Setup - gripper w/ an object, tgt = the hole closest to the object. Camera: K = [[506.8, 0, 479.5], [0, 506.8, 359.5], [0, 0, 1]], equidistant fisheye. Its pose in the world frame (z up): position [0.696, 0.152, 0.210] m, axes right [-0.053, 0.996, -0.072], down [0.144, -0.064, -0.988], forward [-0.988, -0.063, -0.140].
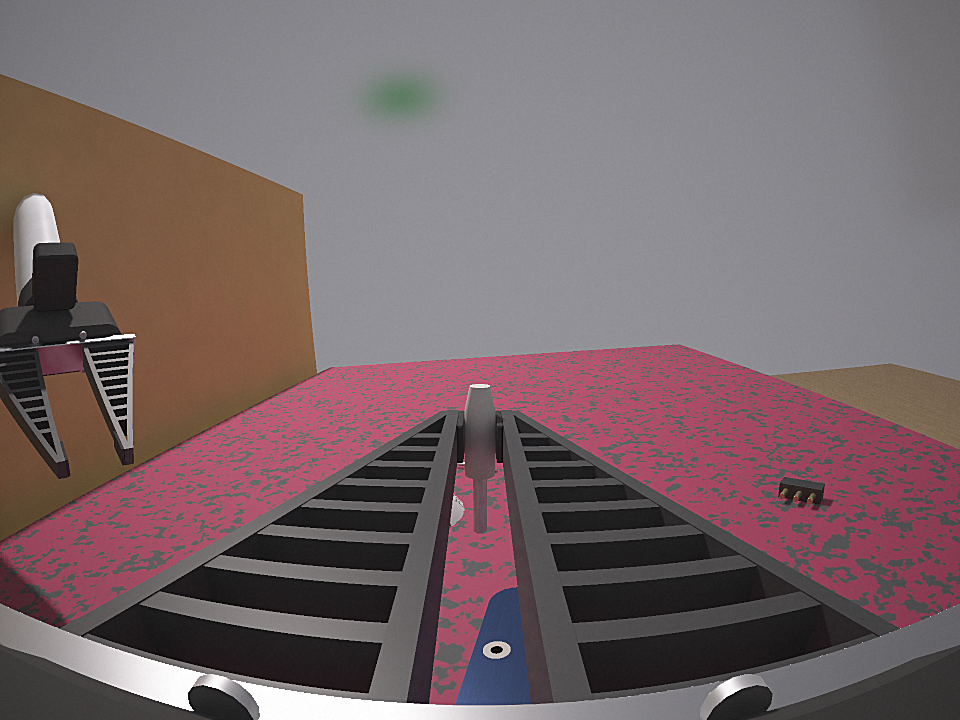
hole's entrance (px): (496, 649)
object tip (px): (479, 531)
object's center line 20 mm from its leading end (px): (479, 467)
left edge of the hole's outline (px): (490, 650)
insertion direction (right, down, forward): [0.07, 0.99, 0.14]
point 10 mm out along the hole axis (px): (494, 627)
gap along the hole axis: 49 mm
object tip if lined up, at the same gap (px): (487, 526)
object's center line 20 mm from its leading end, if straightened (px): (474, 467)
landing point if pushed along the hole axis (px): (490, 656)
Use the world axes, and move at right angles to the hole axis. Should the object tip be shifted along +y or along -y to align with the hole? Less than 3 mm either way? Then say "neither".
neither
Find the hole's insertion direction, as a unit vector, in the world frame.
[0.00, 0.00, -1.00]
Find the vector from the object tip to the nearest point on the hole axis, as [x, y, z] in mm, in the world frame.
[-3.3, 1.9, 0.0]
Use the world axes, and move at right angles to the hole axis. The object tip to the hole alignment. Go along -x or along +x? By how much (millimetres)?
3 mm -x
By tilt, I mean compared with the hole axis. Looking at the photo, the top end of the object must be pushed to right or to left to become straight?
left
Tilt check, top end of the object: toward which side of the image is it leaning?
Right
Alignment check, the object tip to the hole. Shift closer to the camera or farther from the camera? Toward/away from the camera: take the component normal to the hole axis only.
farther
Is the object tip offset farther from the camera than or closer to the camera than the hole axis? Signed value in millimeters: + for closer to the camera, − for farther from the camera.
3
